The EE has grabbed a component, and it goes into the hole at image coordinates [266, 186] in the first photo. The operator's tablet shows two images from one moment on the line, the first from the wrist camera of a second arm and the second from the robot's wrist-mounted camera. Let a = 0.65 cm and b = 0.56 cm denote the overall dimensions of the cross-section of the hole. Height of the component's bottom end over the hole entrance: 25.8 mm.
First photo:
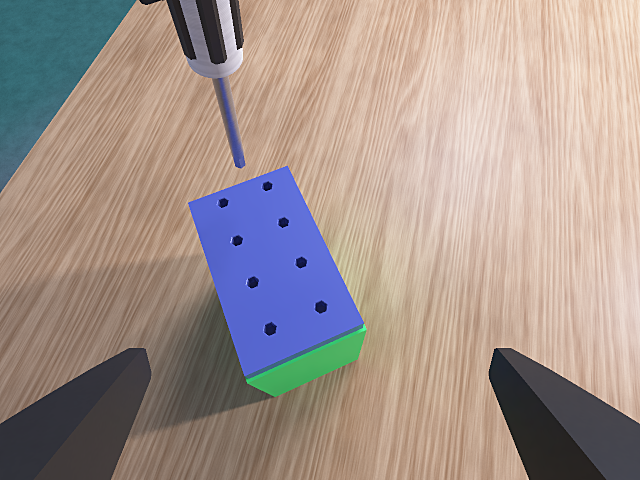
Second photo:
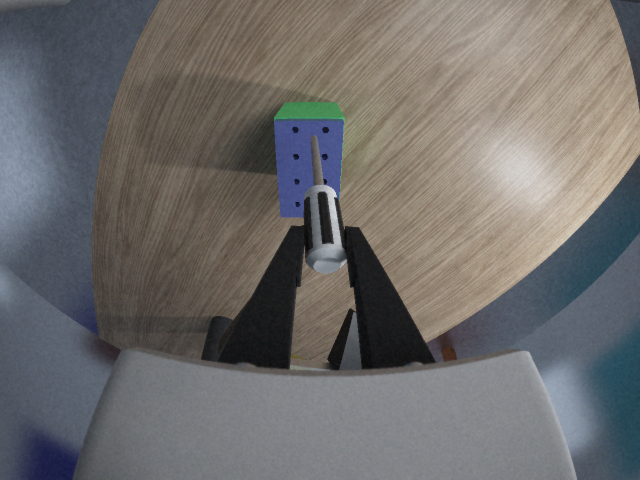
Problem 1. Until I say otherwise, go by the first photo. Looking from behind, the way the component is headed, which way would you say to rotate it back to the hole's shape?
Clockwise.
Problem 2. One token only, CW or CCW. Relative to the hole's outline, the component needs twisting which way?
CW
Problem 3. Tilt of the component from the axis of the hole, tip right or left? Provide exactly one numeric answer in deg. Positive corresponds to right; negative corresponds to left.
-4
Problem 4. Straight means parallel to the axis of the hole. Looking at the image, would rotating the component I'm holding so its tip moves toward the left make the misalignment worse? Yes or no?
Yes
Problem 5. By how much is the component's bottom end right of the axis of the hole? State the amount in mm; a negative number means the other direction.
-9.7
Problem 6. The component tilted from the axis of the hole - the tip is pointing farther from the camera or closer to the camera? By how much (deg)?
farther, 10°
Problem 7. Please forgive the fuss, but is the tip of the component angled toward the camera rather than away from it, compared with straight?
No
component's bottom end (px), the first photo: (240, 163)
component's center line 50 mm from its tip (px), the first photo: (225, 100)
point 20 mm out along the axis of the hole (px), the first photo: (260, 164)
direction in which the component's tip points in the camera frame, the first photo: [-0.08, 0.30, 0.95]
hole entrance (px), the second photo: (325, 130)
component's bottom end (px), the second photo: (313, 137)
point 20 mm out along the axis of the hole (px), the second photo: (326, 136)
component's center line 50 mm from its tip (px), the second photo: (317, 174)
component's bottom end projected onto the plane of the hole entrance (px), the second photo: (313, 129)
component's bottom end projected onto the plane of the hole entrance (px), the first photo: (250, 191)
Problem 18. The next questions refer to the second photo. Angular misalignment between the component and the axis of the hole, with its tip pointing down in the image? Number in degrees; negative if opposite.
-10
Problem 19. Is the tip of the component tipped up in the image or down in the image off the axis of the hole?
up
